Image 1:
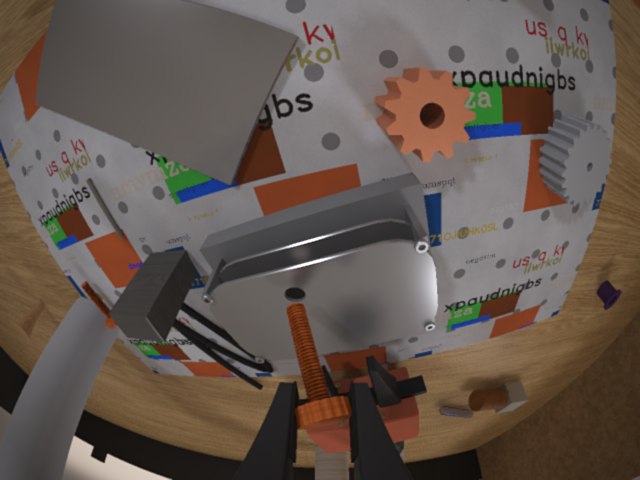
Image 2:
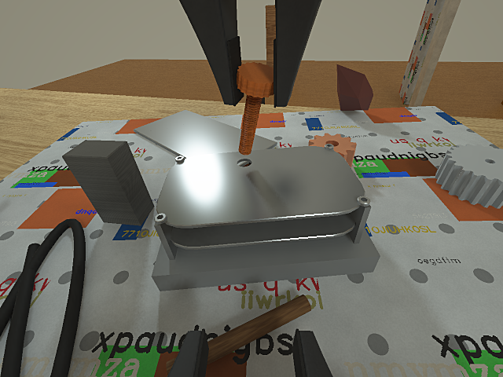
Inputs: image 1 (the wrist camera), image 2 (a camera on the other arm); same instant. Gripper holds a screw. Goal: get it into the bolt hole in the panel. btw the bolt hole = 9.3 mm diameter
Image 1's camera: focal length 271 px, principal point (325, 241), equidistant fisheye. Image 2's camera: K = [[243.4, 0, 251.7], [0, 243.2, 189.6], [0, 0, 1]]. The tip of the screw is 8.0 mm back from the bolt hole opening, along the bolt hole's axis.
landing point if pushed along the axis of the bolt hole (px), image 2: (245, 162)
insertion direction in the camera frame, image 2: [0.06, 0.78, 0.63]
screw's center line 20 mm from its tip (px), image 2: (249, 123)
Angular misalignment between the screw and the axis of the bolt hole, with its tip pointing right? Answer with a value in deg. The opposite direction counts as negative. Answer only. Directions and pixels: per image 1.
-16
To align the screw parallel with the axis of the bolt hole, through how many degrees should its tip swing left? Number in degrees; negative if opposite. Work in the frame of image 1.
-16
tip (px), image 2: (244, 150)
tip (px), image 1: (295, 307)
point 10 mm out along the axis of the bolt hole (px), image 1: (293, 312)
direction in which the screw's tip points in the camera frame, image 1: [-0.26, -0.67, 0.69]
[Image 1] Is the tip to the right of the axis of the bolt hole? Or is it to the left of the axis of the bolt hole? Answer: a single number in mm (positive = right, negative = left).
0.7
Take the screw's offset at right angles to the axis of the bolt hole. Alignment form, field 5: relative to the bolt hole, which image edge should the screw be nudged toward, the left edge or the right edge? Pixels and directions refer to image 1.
Left edge
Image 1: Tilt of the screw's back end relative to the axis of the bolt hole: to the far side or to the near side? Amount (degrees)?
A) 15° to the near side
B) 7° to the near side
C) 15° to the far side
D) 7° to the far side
D
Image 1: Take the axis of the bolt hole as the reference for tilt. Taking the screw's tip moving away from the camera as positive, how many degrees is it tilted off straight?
-7°
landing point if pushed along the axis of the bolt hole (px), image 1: (296, 294)
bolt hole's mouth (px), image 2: (244, 162)
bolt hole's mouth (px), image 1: (295, 294)
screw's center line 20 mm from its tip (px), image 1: (306, 351)
